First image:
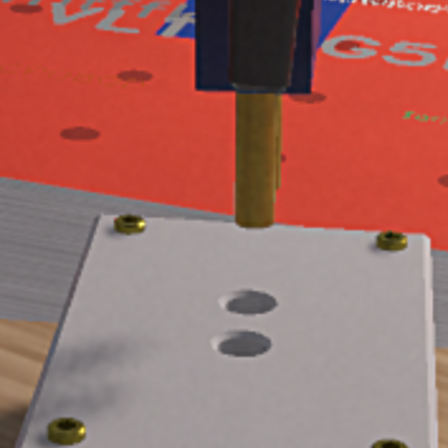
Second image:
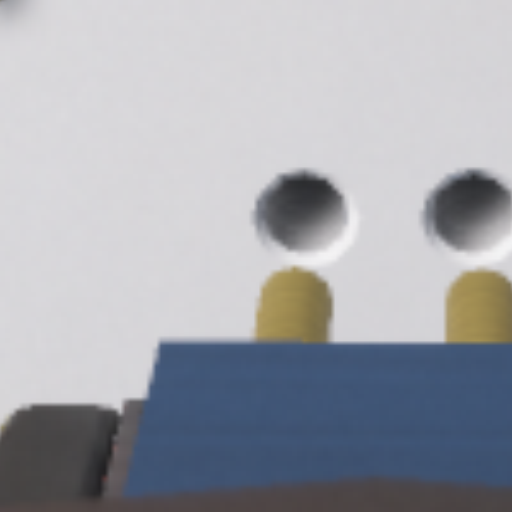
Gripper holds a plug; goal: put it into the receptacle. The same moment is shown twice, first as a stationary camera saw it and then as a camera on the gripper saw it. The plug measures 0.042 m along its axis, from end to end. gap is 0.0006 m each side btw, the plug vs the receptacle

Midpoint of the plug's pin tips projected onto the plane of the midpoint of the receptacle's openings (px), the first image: x=252, y=322
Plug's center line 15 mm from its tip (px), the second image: x=384, y=416
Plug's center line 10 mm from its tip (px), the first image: x=259, y=124
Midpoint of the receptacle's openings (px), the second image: x=390, y=218
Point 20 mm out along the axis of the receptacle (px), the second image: x=388, y=342
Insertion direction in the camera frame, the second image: [0.00, -0.47, 0.88]
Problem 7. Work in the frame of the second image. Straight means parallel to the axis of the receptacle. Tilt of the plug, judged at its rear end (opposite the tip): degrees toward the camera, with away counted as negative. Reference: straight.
-2°
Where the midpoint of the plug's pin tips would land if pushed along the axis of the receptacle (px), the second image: x=390, y=206
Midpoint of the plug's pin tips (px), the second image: x=389, y=301
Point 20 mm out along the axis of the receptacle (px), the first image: x=251, y=171
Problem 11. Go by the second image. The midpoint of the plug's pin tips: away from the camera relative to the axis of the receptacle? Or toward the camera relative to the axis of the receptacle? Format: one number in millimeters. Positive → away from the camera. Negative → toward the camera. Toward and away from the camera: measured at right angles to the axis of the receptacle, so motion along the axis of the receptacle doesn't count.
-1.0
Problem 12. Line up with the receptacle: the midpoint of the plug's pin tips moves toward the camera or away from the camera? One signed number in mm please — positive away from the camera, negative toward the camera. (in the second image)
1.0
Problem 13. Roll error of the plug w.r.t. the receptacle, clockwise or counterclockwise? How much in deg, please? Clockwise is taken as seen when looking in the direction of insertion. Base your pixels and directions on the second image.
0 degrees
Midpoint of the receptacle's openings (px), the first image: x=244, y=322
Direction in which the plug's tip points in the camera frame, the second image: [0.02, -0.50, 0.87]
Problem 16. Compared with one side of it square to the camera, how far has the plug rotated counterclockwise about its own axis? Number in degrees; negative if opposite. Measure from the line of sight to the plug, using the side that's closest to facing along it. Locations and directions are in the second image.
2
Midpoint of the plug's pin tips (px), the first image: x=258, y=203
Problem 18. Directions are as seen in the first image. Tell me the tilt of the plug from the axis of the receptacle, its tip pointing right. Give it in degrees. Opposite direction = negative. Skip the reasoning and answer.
2
